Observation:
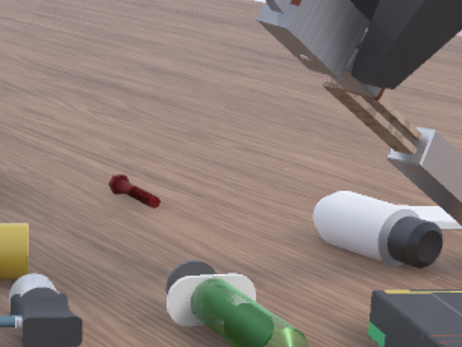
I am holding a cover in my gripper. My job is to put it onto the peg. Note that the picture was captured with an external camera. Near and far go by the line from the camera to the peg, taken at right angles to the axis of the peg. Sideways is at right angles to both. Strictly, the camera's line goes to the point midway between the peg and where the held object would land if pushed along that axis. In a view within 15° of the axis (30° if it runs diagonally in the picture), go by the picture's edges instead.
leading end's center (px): [372, 78]
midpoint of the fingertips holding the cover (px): [346, 66]
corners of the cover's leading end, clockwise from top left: [364, 55], [399, 64], [379, 101], [345, 91]
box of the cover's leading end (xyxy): [345, 55, 399, 101]
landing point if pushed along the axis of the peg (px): [375, 81]
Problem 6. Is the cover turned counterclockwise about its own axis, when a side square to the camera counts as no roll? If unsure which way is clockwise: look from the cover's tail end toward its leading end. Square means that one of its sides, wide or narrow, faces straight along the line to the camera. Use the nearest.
yes
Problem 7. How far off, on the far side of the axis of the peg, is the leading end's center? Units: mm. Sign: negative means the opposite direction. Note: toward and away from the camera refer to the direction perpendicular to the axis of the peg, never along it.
-11.9
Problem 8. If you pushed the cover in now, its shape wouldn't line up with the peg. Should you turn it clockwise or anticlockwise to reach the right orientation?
Turn it anticlockwise.
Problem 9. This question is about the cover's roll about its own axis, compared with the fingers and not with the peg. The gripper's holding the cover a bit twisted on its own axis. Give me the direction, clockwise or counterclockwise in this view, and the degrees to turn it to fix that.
Clockwise, 18°
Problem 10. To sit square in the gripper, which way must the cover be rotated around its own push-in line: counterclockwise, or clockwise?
It must be rotated clockwise, by 18 degrees.
